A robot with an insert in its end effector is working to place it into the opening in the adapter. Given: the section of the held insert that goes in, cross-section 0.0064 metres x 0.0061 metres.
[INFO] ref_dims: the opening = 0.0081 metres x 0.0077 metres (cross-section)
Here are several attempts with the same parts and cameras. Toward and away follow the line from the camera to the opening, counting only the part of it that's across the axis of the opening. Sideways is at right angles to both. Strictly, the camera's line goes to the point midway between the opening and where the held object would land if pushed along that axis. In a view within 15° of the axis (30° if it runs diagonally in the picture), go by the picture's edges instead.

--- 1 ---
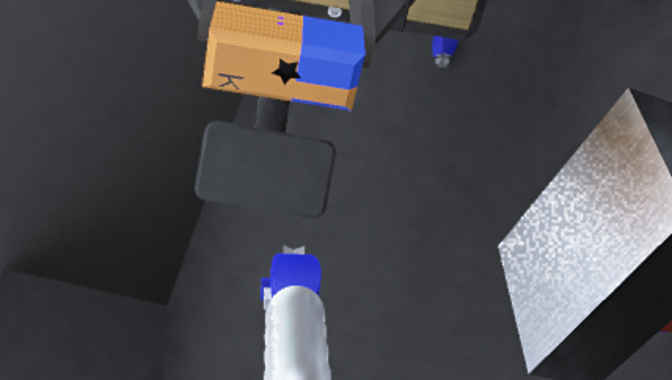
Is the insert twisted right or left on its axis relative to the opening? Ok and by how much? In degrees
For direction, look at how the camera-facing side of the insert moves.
6° left
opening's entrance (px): [286, 71]

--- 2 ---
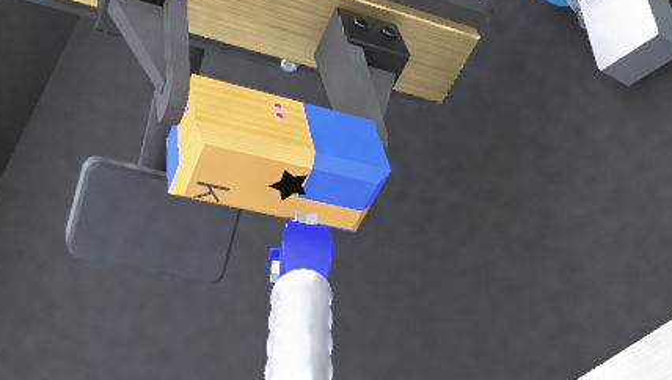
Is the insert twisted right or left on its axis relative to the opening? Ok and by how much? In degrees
11° left
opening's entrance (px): [289, 185]

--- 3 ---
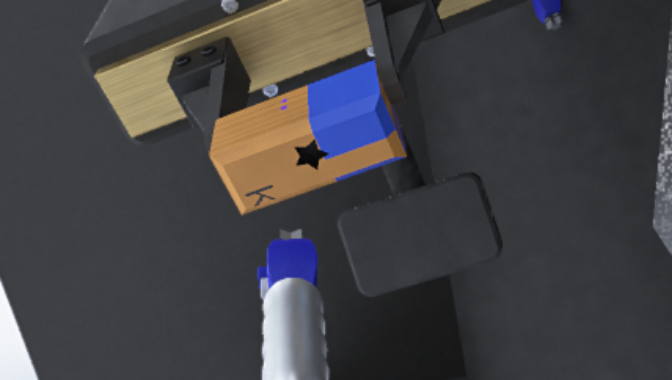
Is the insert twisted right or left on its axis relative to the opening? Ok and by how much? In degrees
22° right
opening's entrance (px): [310, 155]

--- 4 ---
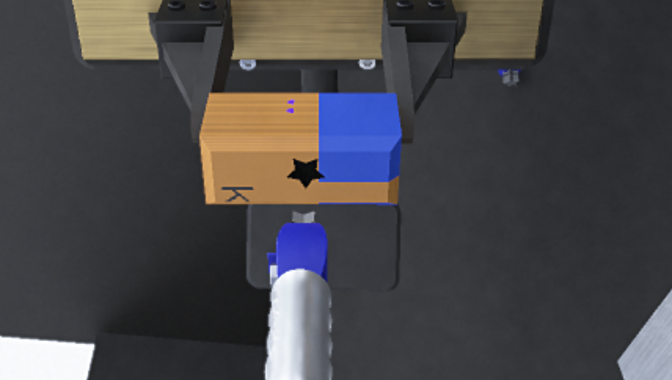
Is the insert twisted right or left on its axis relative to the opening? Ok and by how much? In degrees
0°
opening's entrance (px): [305, 172]

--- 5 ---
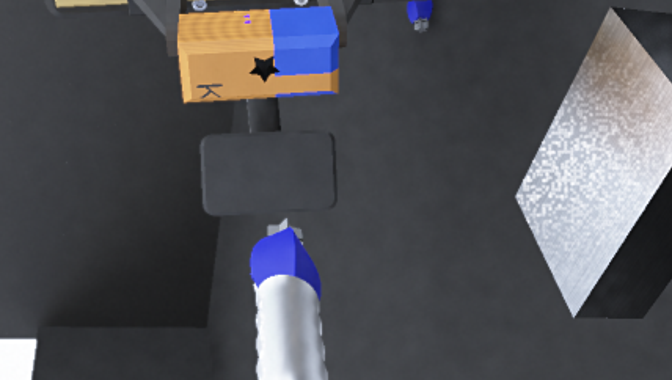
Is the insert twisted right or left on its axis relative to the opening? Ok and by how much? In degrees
25° left
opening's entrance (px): [264, 68]

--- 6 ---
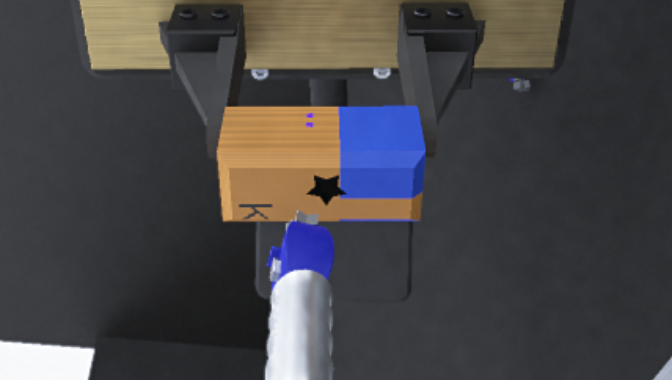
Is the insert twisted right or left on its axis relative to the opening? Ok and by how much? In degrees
14° right
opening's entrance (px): [326, 188]

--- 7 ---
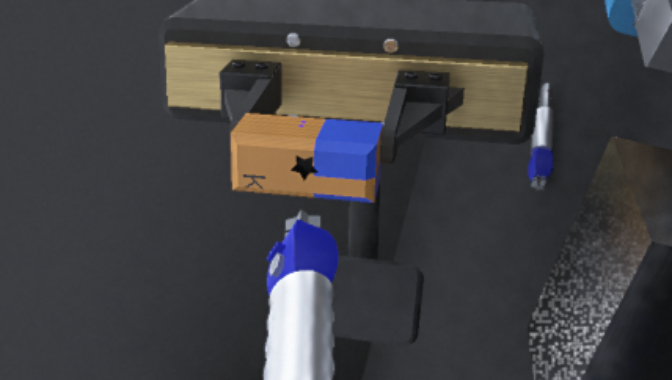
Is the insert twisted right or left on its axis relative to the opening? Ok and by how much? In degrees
28° right
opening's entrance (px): [304, 167]

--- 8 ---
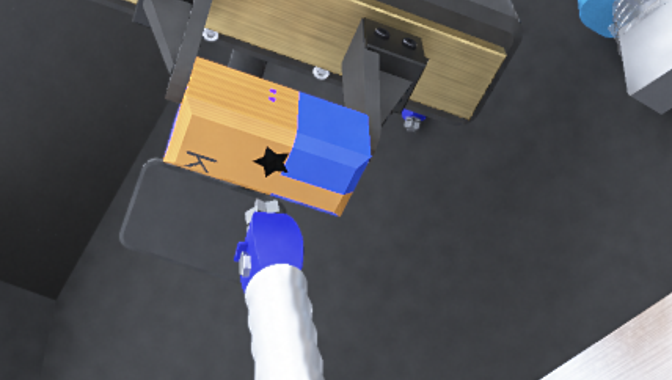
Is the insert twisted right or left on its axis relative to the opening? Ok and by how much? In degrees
7° left
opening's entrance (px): [272, 162]
